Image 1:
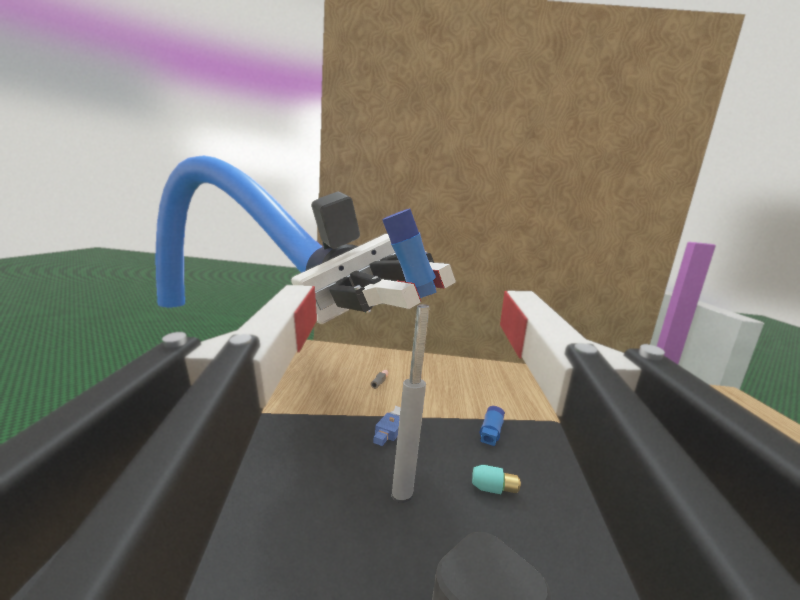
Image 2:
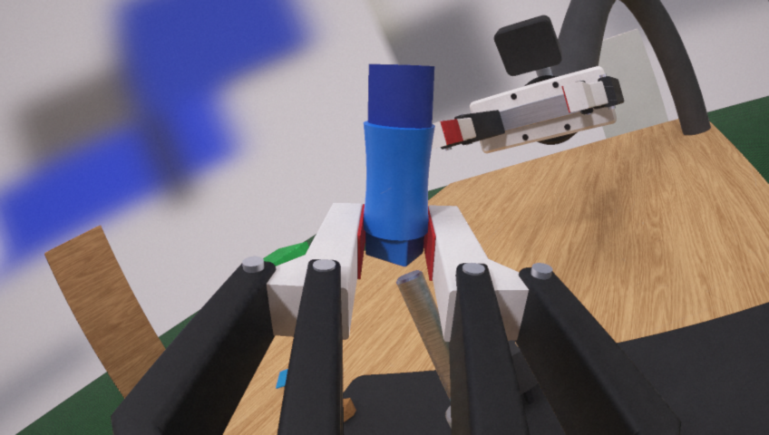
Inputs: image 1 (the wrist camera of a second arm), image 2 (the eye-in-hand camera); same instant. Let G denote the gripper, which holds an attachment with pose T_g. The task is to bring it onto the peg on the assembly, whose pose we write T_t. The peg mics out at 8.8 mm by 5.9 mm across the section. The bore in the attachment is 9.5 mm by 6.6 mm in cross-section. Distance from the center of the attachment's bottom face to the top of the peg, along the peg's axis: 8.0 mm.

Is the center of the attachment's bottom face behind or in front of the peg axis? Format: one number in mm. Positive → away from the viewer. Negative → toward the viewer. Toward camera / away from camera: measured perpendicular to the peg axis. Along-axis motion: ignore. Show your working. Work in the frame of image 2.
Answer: Image 2: lower end at [394, 254], peg at [408, 275]
Image 1: lower end at [426, 293], peg at [423, 305]
Let g be the gap along the axis, d the offset away from image 2's camera, and s the offset to the right in image 2
s ≈ -1.3 mm
In image 2 it looks 7.5 mm out along the axis: 0.94 g + 0.33 d = 7.5
In image 1 it looks 0.8 mm across the axis (right is positive): 0.67 d - 0.74 s = 0.8
Solving: g = 8.1 mm, d = -0.2 mm
So: -0.2
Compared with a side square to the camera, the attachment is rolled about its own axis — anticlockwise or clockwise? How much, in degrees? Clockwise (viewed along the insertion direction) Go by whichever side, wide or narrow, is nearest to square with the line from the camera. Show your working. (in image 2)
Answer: Across its lower end, its midline runs from [374, 248] to [415, 260]
Square to the camera, that would run from [370, 253] to [418, 255]
So it's rolled about 30° clockwise
So: 30° clockwise
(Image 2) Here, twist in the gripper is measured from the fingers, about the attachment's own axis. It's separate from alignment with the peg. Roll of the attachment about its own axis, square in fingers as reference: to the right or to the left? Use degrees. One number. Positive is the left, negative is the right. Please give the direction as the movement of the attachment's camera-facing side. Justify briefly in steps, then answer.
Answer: Across its lower end, its midline runs from [374, 248] to [415, 260]
Square in the fingers, that would run from [370, 253] to [418, 254]
So it's rolled about 31° to the left
So: 31
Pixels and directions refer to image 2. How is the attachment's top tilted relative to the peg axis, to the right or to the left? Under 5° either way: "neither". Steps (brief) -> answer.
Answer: Lower end at [394, 254]
50 mm back along its center line: [400, 82]
If it were straight, that would be at [326, 98]
The difference has a component of 71.4 px to the right
At about 3.64 px/mm, that's 71.4 / 3.64 = 19.6 mm
Its top leans asin(19.6 / 50) = 23° that way, so its lower end points to the left
So: Right
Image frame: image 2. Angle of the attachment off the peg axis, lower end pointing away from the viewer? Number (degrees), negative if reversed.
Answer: 13
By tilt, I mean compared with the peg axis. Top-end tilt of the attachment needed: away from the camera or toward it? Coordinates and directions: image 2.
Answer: The top end needs tilting 13° away from the camera.
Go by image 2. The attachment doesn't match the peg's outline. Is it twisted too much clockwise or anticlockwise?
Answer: clockwise
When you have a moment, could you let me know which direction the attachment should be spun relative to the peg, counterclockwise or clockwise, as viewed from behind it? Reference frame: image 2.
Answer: Counterclockwise
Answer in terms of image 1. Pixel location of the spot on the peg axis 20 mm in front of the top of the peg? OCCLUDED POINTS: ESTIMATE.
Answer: [426, 275]
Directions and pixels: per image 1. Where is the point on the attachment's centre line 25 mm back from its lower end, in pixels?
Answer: [412, 258]
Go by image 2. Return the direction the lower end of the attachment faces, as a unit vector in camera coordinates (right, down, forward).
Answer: [-0.02, 0.93, 0.37]
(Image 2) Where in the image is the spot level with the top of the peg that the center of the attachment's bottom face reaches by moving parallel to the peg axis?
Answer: [404, 277]
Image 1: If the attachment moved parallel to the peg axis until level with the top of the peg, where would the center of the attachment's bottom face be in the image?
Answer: [424, 305]
